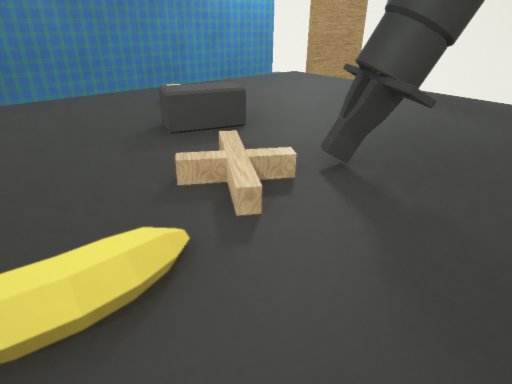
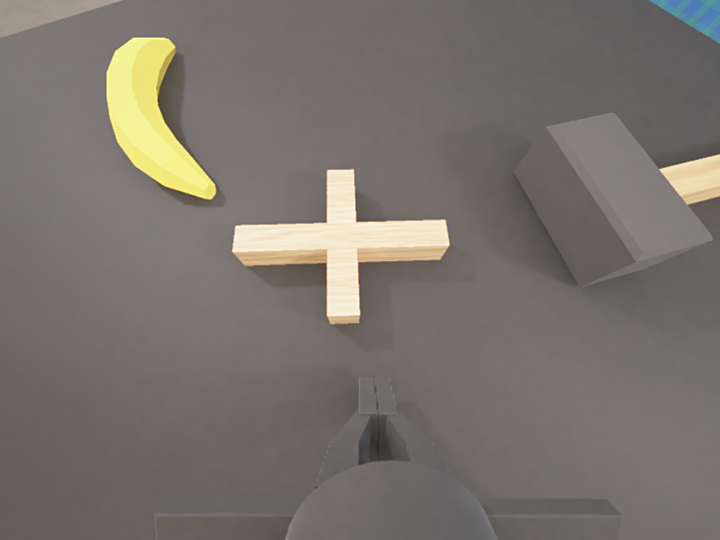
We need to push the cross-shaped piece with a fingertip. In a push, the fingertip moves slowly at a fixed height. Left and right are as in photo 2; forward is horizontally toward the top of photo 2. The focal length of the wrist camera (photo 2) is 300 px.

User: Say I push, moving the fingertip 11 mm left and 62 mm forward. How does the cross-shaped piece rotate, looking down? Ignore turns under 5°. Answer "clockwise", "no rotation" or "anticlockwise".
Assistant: no rotation
